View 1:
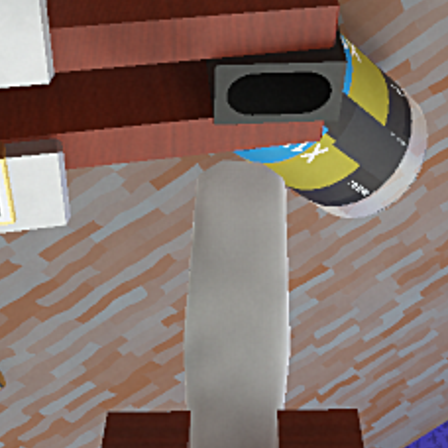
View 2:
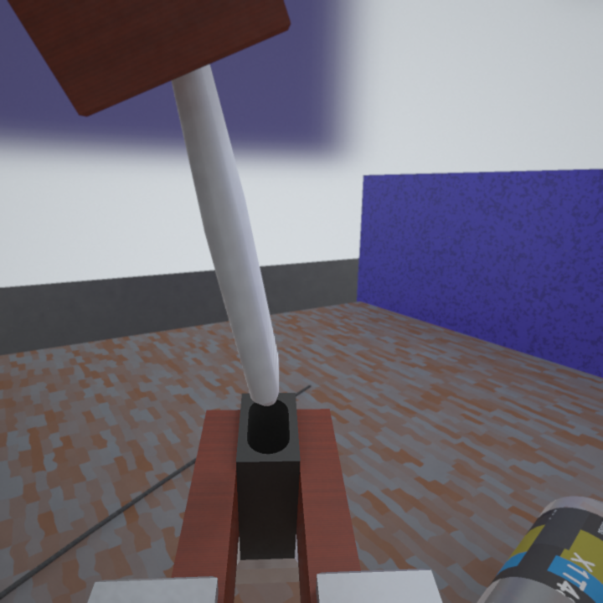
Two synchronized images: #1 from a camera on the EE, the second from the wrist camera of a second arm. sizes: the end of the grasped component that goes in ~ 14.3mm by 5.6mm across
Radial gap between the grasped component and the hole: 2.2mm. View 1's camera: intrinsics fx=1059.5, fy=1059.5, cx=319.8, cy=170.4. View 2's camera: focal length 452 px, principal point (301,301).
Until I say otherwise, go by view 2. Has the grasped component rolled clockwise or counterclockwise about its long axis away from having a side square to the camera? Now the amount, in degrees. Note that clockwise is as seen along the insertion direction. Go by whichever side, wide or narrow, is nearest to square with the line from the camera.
clockwise, 11°

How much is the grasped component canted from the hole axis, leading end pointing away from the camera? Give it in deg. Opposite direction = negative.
7

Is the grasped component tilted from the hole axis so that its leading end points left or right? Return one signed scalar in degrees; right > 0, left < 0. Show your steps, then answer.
Leading end at (268,389)
50 mm back along its center line: (210,148)
If it were straight, that would be at (270,135)
The difference has a component of 57.8 px left
At about 6.84 px/mm, that's 57.8 / 6.84 = 8.5 mm
Its back end leans asin(8.5 / 50) = 10° that way, so its leading end points right
Answer: 10

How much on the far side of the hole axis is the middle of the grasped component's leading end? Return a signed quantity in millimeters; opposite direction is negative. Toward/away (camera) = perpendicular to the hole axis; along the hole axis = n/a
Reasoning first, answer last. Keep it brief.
View 2: leading end at (268,389), hole at (268,424)
View 1: leading end at (241,169), hole at (279,93)
Let g be the gap along the axis, d the offset away from view 2's camera, and s the offset to the right in view 2
s ≈ -0.1 mm
In view 2 it looks 6.8 mm out along the axis: 0.72 g + 0.7 d = 6.8
In view 1 it looks -8.4 mm across the axis (right is positive): 0.98 d - 0.2 s = -8.4
Solving: g = 17.8 mm, d = -8.6 mm
Answer: -8.6

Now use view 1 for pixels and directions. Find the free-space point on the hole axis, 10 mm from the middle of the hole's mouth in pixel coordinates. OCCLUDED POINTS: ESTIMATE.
(286,133)

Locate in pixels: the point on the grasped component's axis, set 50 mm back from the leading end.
(235,408)

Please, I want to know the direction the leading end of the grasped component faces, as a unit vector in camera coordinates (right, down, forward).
[-0.04, -0.60, 0.80]

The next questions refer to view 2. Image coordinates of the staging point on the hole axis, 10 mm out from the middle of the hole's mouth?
(268,392)

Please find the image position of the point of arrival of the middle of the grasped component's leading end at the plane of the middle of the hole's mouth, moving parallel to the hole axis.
(268,451)

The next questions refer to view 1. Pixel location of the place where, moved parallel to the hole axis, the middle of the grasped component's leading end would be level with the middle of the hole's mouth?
(231,95)

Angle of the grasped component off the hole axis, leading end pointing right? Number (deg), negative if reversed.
5

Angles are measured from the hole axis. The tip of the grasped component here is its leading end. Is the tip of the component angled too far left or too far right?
Too far right
